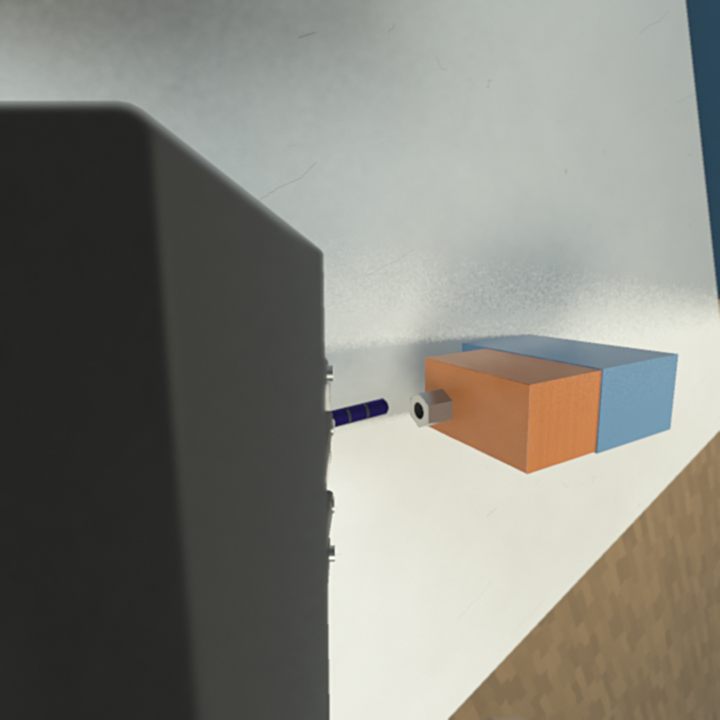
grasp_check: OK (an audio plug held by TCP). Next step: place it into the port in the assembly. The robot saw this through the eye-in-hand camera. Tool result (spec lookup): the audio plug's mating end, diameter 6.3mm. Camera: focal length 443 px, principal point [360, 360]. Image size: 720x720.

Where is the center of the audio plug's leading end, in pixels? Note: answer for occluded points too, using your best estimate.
[385, 405]
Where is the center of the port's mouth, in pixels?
[418, 410]
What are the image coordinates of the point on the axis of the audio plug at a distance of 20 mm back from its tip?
[338, 417]
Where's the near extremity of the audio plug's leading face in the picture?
[388, 405]
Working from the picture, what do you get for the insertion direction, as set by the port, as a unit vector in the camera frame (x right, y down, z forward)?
[0.88, -0.12, 0.45]
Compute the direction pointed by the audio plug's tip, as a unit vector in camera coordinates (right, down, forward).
[0.88, -0.17, 0.44]
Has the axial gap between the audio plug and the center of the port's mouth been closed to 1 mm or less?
no
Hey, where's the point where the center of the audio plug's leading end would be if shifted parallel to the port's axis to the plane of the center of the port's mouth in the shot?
[420, 399]
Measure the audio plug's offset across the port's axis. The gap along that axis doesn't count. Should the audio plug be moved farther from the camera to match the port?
Yes
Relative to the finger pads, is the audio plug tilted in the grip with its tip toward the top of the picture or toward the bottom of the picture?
up
